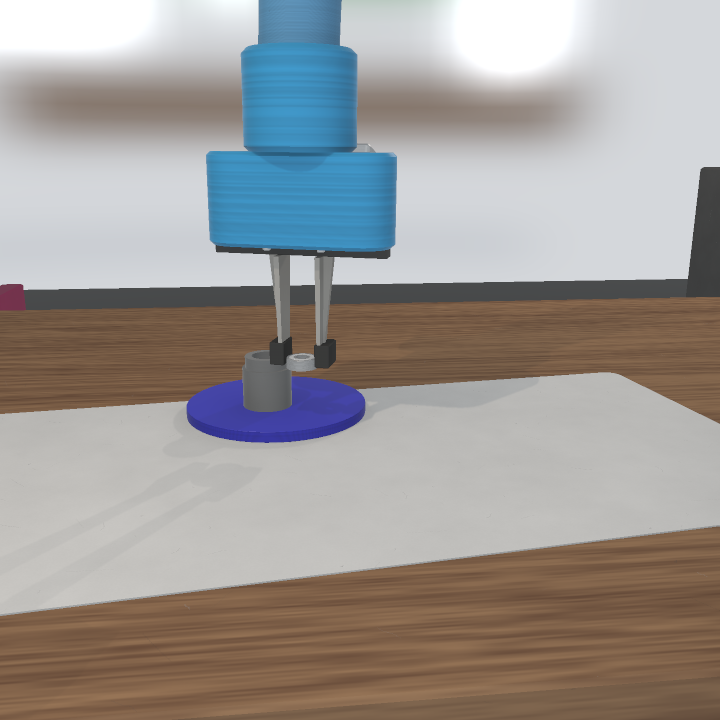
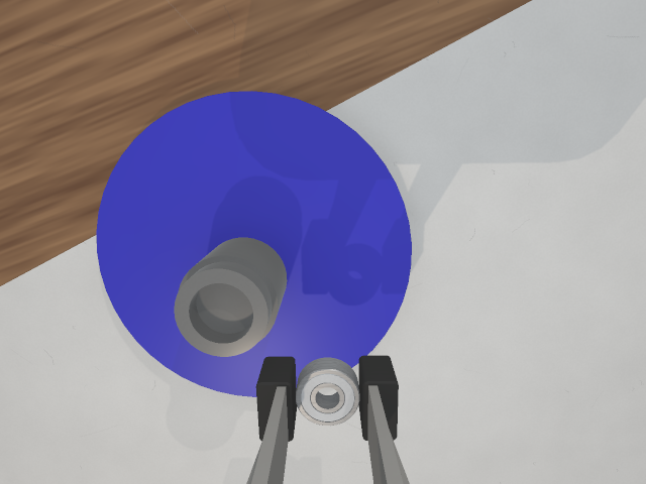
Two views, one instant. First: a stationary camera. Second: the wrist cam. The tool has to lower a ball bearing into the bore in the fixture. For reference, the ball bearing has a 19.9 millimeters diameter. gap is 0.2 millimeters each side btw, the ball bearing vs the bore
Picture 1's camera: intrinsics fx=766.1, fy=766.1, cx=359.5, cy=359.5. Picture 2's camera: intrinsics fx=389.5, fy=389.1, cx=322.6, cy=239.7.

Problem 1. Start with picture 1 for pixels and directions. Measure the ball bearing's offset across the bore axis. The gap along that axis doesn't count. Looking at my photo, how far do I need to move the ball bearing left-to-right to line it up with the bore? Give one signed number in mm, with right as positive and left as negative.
-23.4 mm
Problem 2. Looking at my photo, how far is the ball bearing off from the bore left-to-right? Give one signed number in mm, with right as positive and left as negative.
+23.4 mm
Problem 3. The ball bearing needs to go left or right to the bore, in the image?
Left
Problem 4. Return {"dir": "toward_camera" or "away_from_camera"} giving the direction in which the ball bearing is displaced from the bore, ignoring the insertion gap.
{"dir": "toward_camera"}
